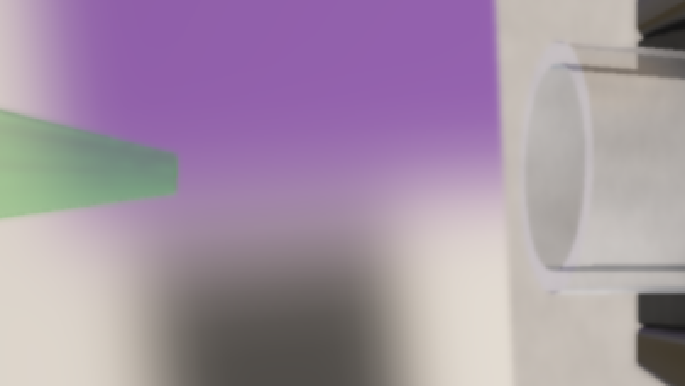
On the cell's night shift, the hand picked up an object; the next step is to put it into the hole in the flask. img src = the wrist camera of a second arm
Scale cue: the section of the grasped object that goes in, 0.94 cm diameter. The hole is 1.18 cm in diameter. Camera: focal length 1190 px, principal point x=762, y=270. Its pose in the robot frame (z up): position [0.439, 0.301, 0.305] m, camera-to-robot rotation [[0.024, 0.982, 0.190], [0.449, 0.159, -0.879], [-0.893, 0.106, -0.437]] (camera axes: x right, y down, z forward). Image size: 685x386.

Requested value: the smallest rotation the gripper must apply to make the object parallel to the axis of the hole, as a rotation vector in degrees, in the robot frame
[-4, 1, 0]
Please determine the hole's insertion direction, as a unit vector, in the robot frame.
[0.11, 0.01, -0.99]
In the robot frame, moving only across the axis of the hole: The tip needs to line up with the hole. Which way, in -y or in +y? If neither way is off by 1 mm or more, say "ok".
-y
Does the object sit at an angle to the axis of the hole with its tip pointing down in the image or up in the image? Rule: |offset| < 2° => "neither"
neither
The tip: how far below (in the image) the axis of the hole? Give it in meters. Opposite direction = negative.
0.0010
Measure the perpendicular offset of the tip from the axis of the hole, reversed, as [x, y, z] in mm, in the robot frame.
[-0.6, -5.2, -0.1]
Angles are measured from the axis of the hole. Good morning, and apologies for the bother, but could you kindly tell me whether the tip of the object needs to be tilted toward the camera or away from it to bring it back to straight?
Away
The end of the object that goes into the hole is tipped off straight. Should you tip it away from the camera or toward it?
away
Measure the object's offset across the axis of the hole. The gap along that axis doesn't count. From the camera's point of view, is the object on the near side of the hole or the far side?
The near side.
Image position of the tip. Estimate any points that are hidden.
x=175, y=173
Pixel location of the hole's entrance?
x=552, y=167
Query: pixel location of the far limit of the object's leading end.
x=177, y=173
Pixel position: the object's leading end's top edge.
x=176, y=153
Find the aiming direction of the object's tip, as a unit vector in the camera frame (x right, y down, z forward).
[0.92, 0.03, 0.39]
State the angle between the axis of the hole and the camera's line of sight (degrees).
73
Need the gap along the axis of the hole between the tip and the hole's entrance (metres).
0.0194
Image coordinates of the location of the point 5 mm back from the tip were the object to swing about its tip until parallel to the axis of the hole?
x=50, y=169
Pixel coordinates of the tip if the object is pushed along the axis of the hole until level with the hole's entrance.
x=580, y=187
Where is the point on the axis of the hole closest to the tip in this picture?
x=175, y=152
